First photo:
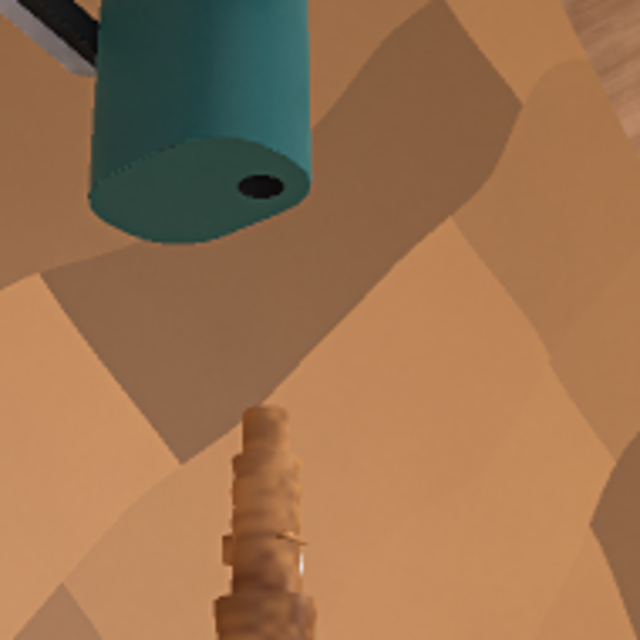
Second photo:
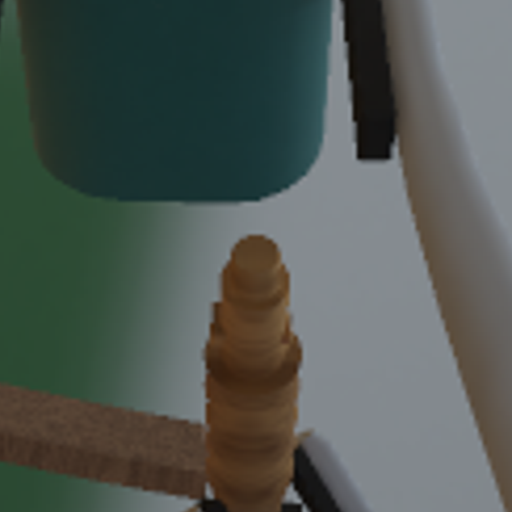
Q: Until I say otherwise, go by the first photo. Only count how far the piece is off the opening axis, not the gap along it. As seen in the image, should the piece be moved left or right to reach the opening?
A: Left
